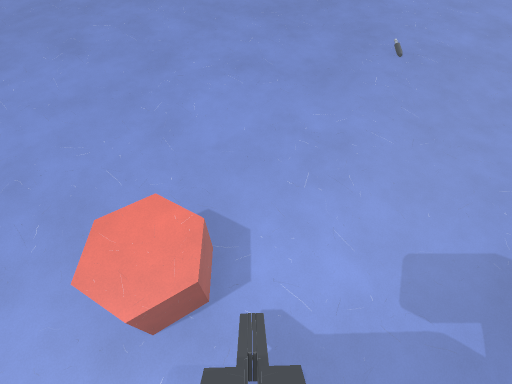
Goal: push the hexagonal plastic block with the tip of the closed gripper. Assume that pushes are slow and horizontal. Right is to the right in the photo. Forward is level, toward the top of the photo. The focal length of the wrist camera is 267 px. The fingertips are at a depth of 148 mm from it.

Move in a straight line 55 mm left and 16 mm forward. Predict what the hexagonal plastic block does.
It slides, and turns clockwise by about 20° (seen from above).

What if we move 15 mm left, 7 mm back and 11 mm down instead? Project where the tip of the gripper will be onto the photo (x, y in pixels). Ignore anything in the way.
(225, 340)

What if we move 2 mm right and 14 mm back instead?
(255, 354)

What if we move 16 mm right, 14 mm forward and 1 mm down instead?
(279, 298)

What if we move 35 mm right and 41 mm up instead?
(333, 307)

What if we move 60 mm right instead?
(360, 324)

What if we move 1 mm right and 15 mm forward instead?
(254, 296)

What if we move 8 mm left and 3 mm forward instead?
(237, 318)
